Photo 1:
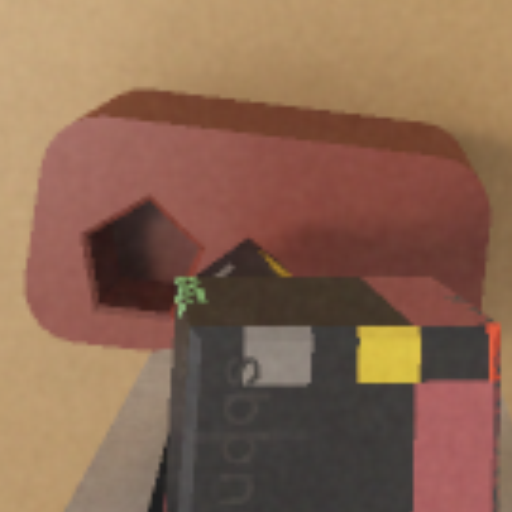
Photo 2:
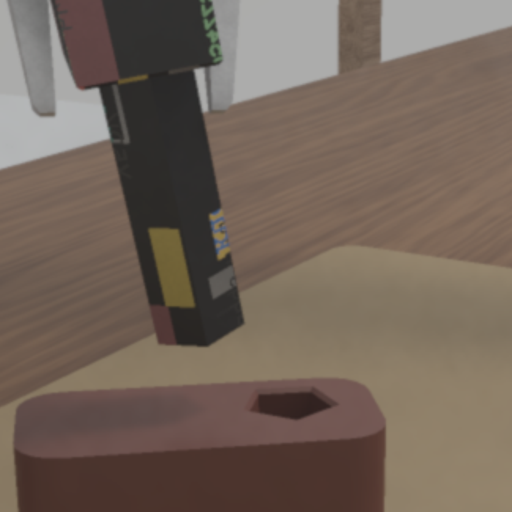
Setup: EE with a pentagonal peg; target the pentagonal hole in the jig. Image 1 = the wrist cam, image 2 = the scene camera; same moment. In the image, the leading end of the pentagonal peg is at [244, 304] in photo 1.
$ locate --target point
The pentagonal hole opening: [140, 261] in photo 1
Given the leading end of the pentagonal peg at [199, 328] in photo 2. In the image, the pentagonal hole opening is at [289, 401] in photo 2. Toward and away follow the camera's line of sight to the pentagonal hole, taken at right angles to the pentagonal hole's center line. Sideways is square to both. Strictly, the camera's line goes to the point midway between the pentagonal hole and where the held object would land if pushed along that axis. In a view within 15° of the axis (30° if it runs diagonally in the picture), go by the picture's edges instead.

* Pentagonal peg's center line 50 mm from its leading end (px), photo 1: [287, 387]
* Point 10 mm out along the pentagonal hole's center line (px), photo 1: [129, 277]
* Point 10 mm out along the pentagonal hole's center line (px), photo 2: [289, 360]
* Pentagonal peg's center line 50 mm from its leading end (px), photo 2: [152, 112]
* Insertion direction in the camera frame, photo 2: [-0.04, 0.94, 0.33]
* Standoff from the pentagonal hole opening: 18.9 mm
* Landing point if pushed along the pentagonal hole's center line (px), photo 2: [201, 407]
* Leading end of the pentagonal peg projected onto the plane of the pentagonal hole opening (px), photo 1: [254, 272]

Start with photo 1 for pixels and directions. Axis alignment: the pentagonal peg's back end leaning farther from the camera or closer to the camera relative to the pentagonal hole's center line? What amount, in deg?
Closer, 9°

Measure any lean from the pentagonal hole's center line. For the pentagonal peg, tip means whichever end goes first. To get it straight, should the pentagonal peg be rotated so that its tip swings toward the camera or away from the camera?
Toward the camera

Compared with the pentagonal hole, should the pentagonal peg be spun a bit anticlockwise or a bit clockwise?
clockwise

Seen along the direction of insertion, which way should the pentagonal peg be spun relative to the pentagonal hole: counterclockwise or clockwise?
It should be spun clockwise.
